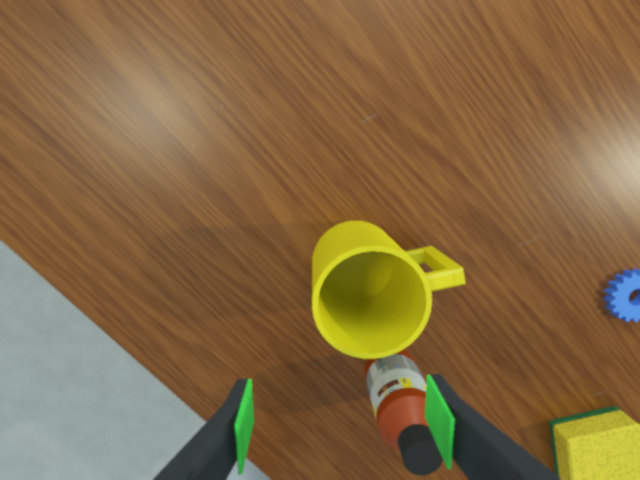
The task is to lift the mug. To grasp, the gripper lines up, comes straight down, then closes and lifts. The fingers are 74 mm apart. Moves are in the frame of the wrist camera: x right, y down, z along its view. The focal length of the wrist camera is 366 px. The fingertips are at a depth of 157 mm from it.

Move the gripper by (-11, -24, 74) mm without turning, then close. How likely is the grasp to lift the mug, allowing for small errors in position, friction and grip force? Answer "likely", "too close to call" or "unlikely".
unlikely

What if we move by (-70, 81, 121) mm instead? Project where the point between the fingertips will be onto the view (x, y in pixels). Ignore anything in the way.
(238, 435)

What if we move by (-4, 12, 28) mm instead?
(328, 396)

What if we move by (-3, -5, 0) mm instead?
(331, 387)

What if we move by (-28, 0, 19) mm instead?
(279, 380)

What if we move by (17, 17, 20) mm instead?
(372, 414)

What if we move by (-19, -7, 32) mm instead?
(299, 357)

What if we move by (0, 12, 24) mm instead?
(336, 400)

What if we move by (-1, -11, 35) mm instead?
(333, 347)
